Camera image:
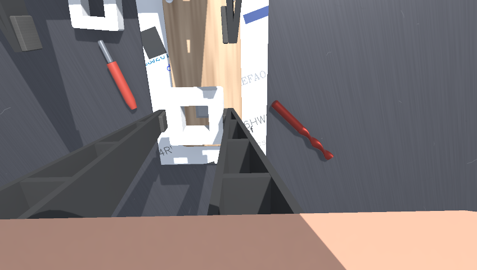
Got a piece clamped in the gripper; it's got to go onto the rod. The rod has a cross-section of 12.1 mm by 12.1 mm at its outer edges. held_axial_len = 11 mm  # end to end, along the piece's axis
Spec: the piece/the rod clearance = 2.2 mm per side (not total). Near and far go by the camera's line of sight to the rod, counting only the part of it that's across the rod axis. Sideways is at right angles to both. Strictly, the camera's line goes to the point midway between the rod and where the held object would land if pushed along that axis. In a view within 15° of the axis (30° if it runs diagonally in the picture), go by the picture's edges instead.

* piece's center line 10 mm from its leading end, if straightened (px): (195, 118)
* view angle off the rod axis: 18 degrees
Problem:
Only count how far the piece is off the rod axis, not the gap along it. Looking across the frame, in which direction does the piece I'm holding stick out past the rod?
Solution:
To the left.
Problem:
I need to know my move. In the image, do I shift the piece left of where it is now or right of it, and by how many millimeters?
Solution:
Right of it, 3 mm
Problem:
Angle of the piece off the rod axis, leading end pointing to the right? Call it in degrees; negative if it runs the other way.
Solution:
0
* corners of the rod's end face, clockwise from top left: (197, 104), (210, 103), (211, 115), (198, 116)
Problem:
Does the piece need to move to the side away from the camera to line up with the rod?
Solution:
No
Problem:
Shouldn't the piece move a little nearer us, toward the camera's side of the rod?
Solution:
Yes
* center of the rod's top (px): (204, 109)
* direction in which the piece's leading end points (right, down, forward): [0.00, -0.38, 0.92]
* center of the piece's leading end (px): (197, 113)
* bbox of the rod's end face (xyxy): [197, 103, 211, 116]
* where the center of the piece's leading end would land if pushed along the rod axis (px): (198, 112)
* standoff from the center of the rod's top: 3 mm
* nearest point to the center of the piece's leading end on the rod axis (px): (203, 111)
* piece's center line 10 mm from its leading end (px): (195, 118)
